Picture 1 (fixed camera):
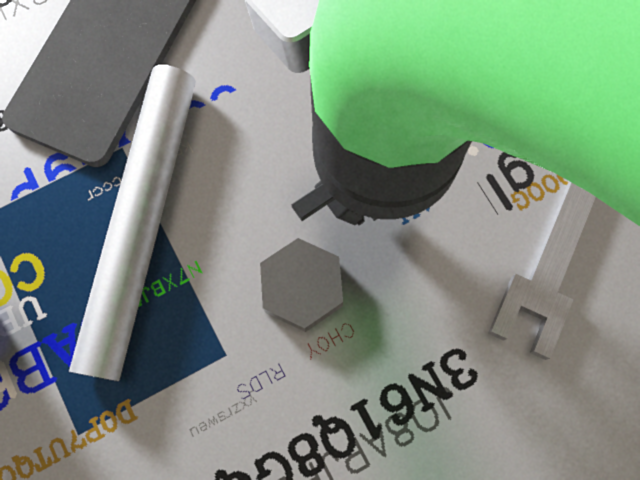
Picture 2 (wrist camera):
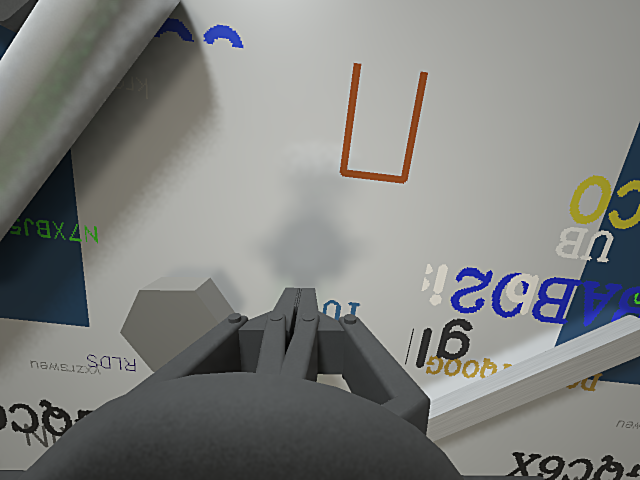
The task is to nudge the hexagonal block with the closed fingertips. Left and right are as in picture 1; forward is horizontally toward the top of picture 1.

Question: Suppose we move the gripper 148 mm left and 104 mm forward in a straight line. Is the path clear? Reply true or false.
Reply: false
